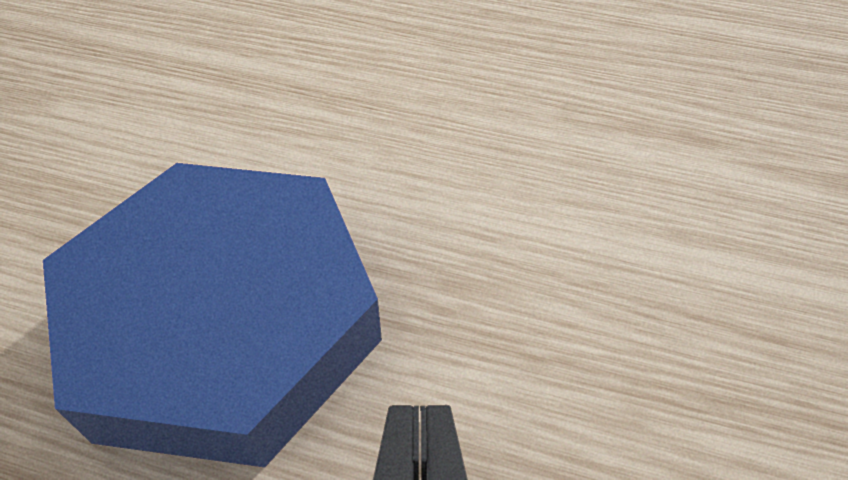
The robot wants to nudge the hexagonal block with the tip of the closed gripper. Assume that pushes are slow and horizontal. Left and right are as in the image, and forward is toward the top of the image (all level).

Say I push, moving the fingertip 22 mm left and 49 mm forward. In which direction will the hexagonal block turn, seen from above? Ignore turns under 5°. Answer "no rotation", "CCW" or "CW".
CCW

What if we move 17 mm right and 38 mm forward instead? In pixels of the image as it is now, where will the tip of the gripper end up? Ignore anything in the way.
[496, 261]
